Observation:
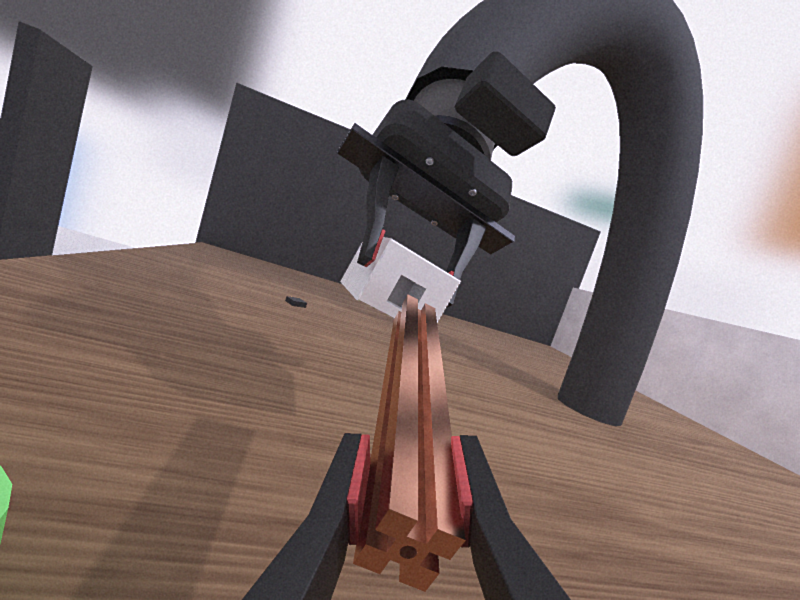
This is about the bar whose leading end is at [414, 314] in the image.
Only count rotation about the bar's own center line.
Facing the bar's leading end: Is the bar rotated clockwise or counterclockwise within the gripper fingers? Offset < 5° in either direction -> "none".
Counterclockwise
